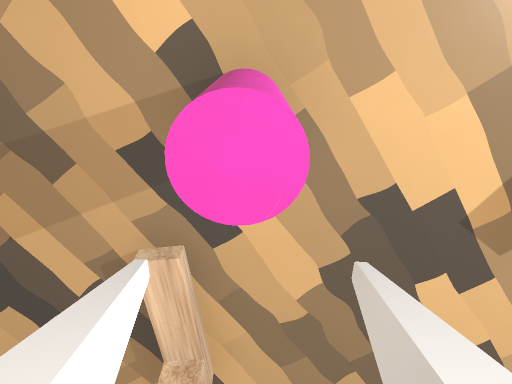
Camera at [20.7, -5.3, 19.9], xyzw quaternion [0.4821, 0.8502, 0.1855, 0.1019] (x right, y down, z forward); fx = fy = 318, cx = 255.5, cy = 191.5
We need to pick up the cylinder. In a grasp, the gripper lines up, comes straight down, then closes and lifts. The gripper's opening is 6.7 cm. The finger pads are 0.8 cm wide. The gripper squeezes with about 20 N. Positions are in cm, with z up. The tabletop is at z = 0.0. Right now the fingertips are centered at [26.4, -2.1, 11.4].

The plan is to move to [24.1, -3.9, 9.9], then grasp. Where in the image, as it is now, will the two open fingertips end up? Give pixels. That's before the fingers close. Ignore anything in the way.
[136, 166] and [337, 169]

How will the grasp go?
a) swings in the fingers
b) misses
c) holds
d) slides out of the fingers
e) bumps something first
b

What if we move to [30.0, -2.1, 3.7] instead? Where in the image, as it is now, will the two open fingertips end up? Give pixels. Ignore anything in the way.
[162, 227] and [276, 229]

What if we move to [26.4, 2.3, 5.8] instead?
[260, 234] and [388, 235]

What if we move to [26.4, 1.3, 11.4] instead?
[238, 307] and [429, 309]

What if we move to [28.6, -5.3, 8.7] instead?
[73, 230] and [238, 232]
